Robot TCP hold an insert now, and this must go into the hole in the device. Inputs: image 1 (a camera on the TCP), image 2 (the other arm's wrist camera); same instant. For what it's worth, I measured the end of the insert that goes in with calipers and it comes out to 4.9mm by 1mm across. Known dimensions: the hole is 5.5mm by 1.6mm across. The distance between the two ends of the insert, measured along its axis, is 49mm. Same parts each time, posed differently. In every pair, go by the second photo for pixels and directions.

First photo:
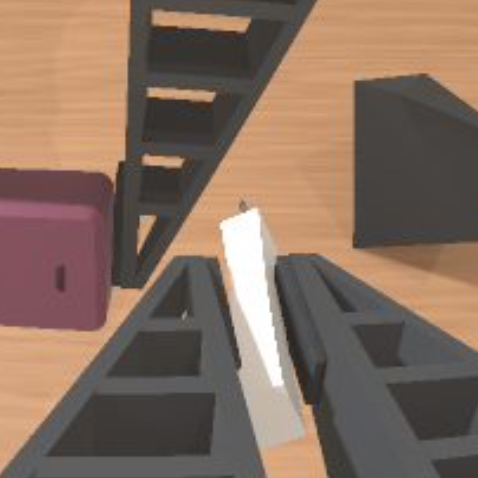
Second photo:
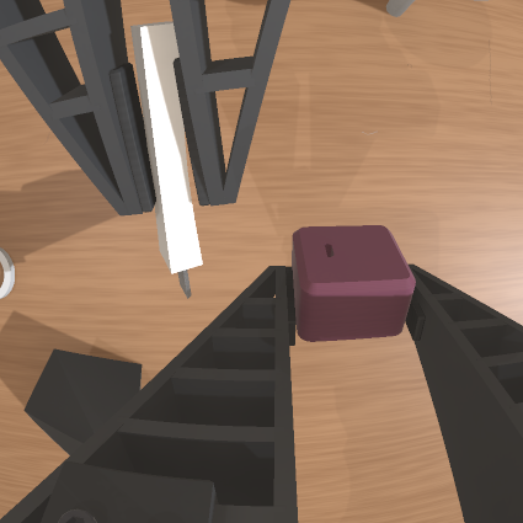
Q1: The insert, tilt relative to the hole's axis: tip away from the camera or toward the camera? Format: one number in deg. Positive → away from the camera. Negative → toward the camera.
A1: 0
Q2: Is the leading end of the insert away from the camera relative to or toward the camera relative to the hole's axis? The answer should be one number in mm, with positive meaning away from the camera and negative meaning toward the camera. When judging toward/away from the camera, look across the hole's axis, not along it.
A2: -15
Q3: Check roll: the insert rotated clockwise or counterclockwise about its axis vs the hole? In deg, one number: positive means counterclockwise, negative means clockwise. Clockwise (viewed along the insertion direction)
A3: 26
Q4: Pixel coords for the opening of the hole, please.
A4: (329, 250)

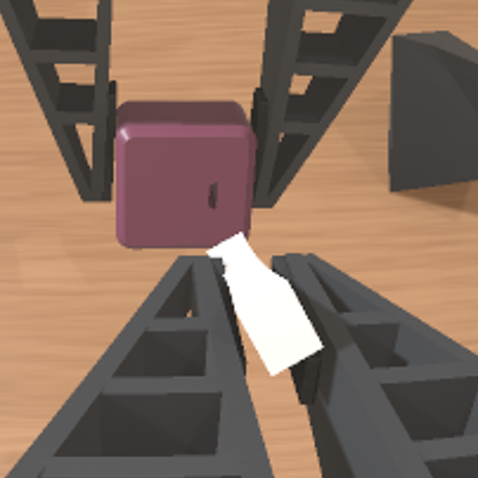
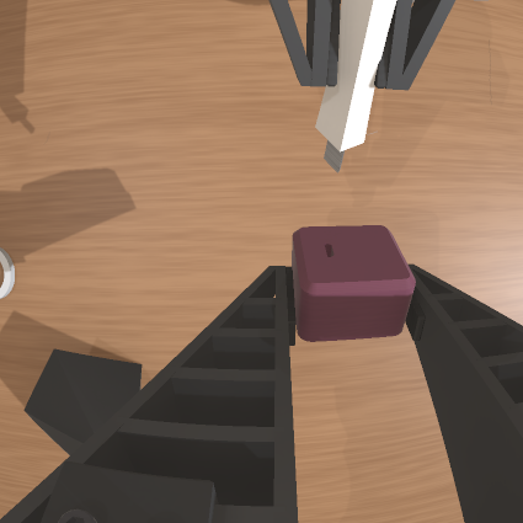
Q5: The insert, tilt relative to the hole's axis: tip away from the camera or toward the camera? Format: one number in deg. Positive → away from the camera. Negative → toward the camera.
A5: 20
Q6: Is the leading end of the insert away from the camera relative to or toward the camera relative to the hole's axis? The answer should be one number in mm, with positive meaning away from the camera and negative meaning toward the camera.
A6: 1
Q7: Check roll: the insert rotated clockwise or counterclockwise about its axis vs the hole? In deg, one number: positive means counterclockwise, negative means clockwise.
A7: 30
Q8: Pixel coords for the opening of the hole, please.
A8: (329, 250)
